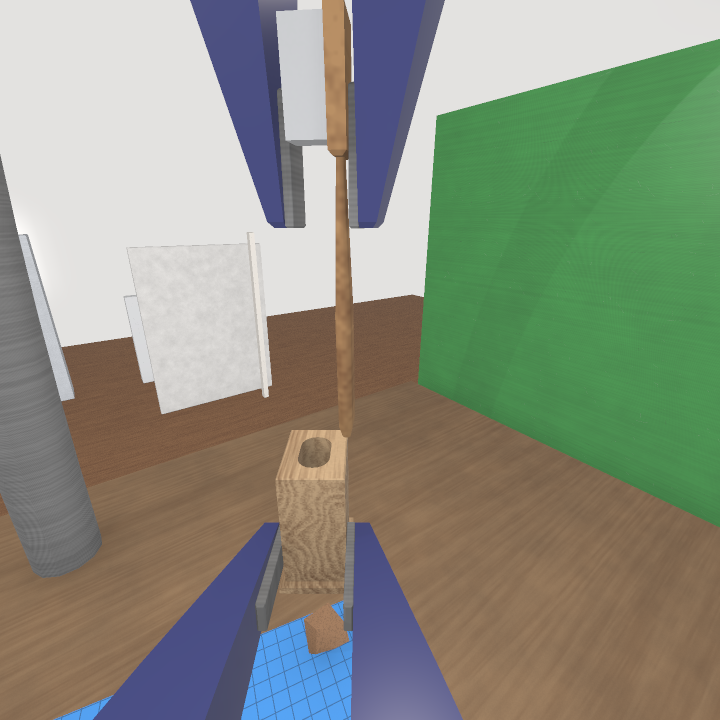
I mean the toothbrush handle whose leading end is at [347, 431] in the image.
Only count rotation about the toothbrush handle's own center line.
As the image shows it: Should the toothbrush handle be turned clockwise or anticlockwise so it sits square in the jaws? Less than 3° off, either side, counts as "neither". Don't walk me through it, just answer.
clockwise
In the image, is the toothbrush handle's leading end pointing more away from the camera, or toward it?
away
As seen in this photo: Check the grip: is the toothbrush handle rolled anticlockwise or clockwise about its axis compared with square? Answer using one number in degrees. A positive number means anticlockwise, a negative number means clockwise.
+8
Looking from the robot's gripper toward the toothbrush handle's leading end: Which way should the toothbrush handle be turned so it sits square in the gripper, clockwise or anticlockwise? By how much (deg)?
8° clockwise
